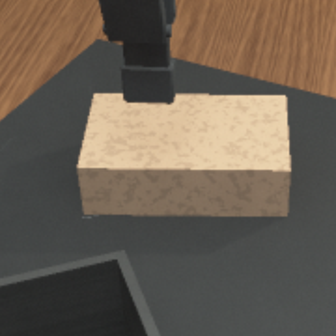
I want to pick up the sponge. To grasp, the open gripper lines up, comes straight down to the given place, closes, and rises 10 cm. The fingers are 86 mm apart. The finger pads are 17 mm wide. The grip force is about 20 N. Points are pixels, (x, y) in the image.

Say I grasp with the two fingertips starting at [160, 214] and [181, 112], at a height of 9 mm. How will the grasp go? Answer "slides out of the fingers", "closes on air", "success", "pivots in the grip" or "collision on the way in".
success
